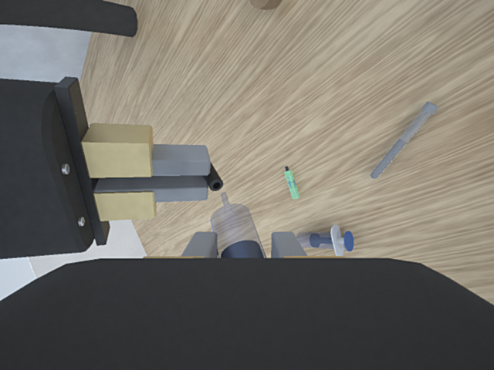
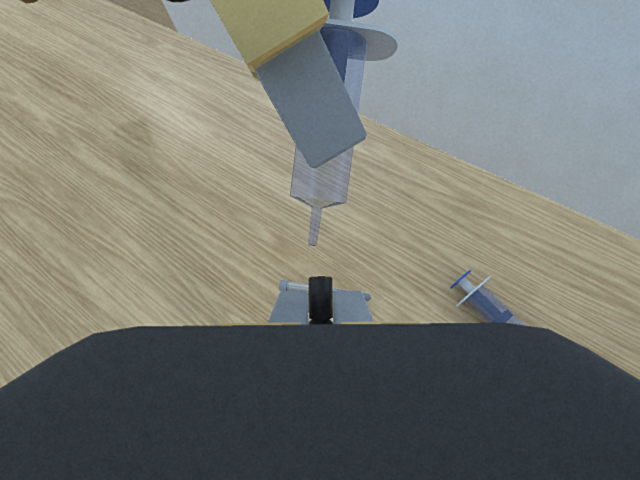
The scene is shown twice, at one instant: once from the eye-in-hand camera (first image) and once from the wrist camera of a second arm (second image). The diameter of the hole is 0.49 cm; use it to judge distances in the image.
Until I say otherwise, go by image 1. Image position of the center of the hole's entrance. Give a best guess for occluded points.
(216, 185)
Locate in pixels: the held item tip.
(223, 193)
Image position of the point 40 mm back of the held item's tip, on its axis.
(241, 255)
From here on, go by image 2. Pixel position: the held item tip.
(312, 245)
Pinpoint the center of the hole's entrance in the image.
(320, 277)
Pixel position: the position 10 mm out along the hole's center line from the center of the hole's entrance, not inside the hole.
(320, 250)
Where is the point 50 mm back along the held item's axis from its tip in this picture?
(329, 108)
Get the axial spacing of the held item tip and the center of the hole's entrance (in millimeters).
12.0 mm
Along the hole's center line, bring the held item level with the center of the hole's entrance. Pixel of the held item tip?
(312, 277)
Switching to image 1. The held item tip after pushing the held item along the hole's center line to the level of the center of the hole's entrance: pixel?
(216, 181)
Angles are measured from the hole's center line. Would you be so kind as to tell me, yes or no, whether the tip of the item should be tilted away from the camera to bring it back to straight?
Yes
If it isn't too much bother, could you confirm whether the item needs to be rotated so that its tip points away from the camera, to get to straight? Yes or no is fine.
Yes
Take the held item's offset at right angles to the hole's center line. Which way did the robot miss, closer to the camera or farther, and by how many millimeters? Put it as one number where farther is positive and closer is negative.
-2.7 mm
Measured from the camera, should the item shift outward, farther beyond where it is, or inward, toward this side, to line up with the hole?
Outward
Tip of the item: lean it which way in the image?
Left
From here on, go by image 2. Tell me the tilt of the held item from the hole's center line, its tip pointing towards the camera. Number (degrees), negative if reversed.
-7
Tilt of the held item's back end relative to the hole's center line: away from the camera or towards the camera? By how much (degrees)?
towards, 7°
